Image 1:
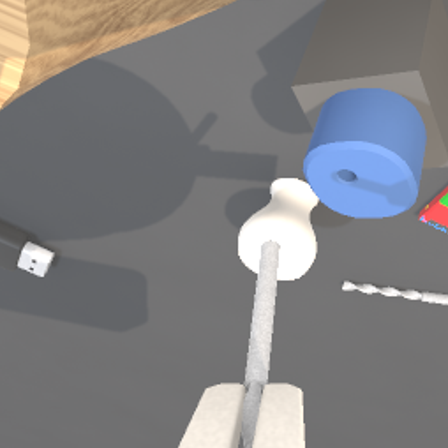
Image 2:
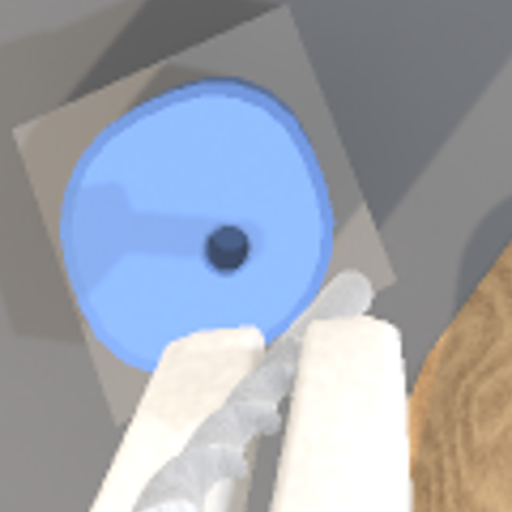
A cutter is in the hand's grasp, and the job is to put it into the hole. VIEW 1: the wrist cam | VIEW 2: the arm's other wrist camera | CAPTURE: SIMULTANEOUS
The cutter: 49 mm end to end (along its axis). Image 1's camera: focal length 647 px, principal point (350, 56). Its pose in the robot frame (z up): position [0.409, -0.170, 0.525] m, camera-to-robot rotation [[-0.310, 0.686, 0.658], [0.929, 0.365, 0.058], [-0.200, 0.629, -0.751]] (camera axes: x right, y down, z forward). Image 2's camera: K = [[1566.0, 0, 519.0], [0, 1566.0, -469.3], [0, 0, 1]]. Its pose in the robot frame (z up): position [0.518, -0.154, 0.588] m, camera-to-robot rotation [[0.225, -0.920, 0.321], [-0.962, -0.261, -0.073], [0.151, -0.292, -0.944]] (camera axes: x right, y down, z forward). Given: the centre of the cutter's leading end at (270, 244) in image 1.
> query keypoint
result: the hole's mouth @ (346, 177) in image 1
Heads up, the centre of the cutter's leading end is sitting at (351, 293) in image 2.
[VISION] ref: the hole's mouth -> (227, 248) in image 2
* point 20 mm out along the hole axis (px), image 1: (320, 275)
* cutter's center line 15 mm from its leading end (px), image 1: (261, 335)
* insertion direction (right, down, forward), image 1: [0.20, -0.63, 0.75]
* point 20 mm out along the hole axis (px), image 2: (220, 290)
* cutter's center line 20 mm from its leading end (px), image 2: (298, 358)
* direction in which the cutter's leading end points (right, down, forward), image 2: [0.05, 0.28, 0.96]
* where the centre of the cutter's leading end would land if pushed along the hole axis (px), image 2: (340, 257)
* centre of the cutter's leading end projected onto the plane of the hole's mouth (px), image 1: (298, 163)

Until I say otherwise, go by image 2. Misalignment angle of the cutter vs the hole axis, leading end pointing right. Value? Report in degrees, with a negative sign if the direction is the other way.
11.5

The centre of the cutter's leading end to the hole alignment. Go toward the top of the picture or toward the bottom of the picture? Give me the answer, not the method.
up

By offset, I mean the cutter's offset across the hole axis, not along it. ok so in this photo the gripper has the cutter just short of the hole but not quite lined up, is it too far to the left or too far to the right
too far to the right

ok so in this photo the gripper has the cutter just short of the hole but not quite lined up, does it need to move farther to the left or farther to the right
farther to the left
